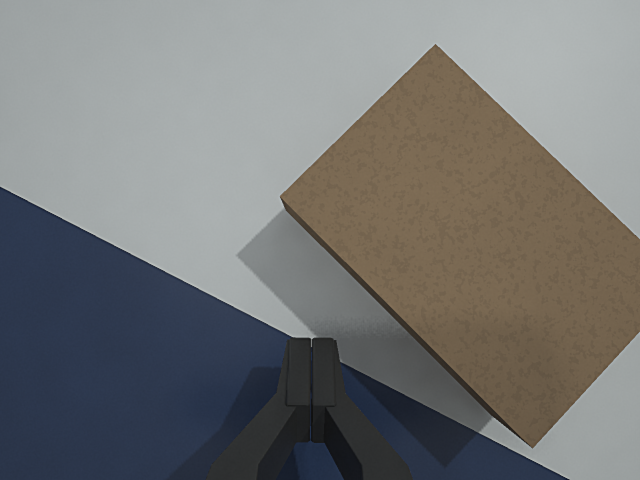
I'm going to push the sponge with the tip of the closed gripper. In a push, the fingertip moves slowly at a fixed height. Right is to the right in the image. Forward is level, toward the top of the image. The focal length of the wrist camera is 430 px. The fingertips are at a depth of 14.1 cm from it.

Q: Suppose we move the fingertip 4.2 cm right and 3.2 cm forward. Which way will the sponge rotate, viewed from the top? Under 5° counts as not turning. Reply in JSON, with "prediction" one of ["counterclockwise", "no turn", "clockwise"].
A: {"prediction": "no turn"}

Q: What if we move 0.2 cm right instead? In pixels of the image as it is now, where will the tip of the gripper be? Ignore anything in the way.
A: (316, 357)

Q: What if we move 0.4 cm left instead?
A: (300, 357)

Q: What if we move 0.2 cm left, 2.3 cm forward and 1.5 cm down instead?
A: (306, 286)
